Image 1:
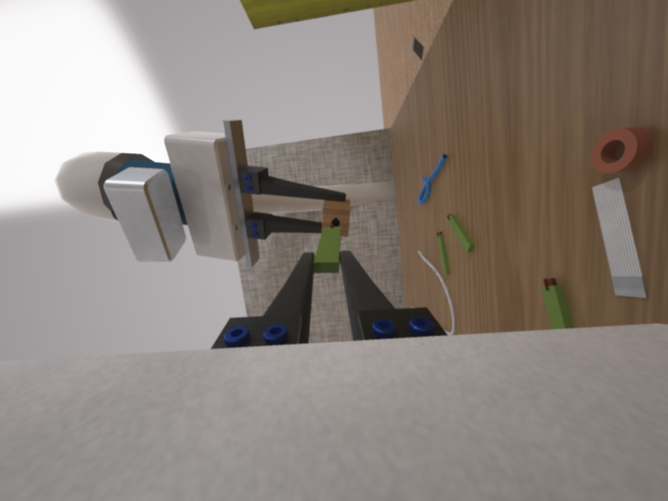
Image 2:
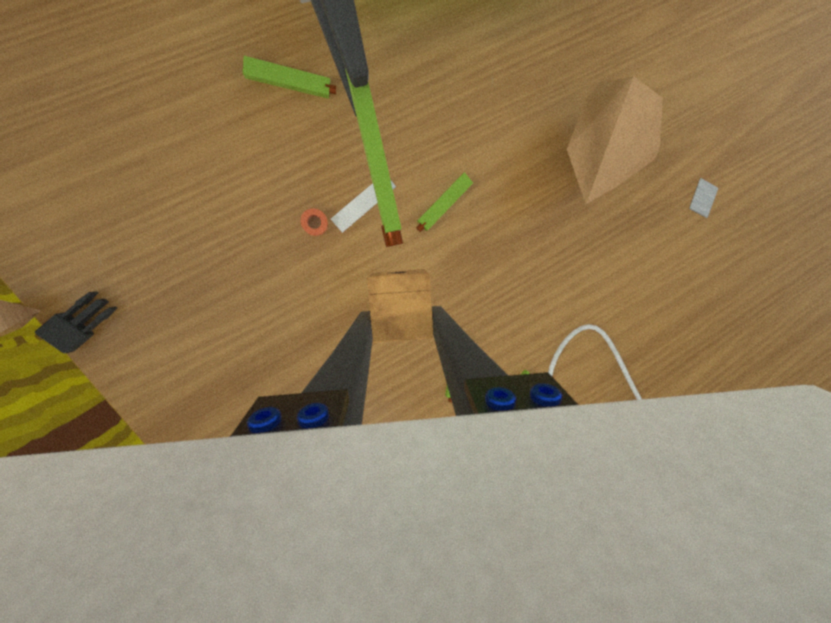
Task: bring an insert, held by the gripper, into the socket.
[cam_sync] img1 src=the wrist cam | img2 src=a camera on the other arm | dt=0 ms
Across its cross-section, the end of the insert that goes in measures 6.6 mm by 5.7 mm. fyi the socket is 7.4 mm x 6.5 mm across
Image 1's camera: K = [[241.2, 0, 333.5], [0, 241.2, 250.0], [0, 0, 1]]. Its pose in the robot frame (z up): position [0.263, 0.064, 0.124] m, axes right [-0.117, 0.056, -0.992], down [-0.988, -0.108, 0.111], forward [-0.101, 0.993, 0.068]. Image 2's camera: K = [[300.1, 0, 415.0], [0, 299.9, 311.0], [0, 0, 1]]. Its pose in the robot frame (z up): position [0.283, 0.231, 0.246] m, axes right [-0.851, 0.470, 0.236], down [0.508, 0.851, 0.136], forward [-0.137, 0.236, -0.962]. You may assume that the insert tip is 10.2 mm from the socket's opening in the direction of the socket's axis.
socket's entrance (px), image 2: (398, 272)
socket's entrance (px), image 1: (335, 222)

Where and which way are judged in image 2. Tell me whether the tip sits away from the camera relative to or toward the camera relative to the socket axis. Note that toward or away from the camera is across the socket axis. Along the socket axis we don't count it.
toward

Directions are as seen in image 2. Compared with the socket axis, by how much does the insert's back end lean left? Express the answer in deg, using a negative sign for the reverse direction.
9
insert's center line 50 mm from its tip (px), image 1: (327, 256)
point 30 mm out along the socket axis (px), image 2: (392, 189)
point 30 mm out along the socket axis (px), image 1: (333, 242)
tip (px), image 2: (395, 245)
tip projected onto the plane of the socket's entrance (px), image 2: (398, 273)
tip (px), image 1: (332, 228)
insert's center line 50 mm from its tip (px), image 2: (361, 95)
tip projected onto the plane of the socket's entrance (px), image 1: (333, 222)
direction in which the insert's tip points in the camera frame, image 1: [0.04, -0.37, 0.93]

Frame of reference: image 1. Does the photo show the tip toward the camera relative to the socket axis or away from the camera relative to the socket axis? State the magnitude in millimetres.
0.0 mm

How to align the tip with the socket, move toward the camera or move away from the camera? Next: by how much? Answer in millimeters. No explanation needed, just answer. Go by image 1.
0.0 mm
